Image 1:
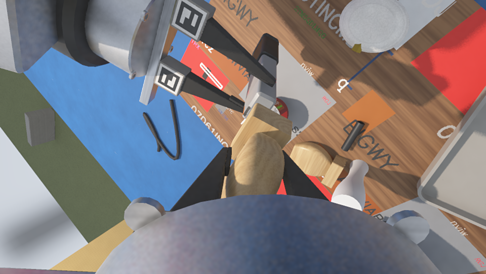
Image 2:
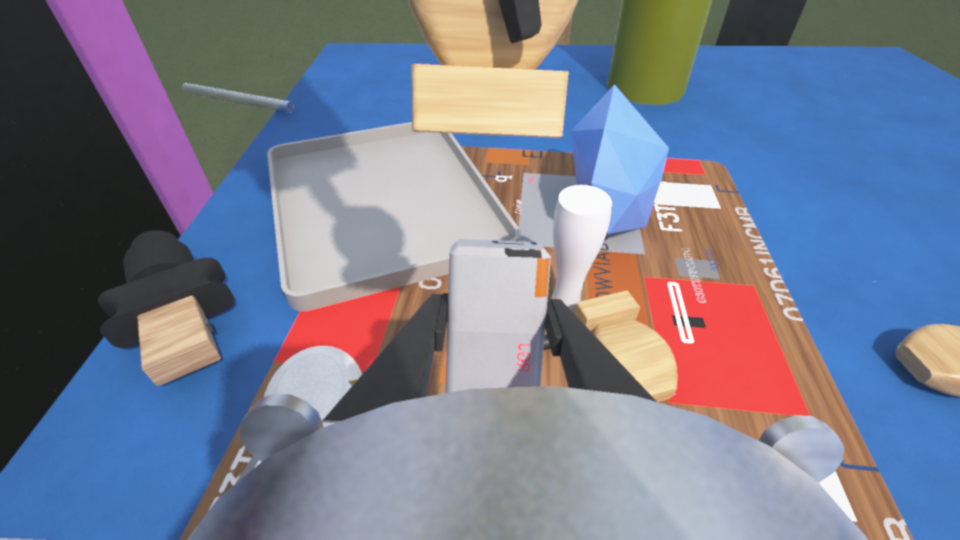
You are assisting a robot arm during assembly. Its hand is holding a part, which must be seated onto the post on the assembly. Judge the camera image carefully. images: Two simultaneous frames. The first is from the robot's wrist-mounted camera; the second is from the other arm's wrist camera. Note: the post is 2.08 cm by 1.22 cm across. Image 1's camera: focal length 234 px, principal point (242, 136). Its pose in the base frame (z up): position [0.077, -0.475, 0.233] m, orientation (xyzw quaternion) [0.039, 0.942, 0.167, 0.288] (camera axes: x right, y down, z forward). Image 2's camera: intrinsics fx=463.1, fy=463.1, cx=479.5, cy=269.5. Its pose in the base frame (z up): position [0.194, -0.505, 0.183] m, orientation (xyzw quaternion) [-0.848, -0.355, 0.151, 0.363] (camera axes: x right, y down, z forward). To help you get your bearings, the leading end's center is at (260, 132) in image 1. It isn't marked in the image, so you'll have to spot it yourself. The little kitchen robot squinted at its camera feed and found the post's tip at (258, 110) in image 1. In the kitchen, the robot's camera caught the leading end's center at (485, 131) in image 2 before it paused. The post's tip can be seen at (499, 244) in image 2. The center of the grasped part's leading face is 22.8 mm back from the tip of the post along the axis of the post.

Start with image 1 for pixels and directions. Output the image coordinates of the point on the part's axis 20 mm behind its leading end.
(253, 160)

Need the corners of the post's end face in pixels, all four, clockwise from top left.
(259, 95), (273, 102), (258, 124), (244, 117)

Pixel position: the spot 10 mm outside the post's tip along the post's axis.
(257, 121)

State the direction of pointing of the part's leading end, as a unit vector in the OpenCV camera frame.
[0.22, -0.61, 0.76]

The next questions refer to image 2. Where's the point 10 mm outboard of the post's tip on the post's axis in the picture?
(502, 196)

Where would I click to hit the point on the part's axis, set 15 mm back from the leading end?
(489, 50)

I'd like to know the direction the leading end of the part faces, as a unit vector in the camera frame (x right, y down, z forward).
[-0.04, 0.94, 0.34]

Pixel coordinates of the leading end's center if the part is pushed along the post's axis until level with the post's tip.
(480, 242)

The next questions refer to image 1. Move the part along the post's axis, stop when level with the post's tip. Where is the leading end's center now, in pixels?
(263, 105)

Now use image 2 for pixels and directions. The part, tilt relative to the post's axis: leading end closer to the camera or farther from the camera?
farther

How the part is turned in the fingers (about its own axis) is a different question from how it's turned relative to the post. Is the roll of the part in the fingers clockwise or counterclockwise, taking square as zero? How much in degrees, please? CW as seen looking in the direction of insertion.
23° clockwise

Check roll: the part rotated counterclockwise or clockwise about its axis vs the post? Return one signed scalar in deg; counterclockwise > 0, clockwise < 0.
2

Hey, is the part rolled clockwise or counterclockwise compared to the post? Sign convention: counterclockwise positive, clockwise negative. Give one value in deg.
2

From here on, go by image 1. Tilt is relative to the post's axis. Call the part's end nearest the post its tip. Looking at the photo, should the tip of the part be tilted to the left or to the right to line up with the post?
To the left.

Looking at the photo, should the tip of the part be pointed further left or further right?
It should be pointed further left.

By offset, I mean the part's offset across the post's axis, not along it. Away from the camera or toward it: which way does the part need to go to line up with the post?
away
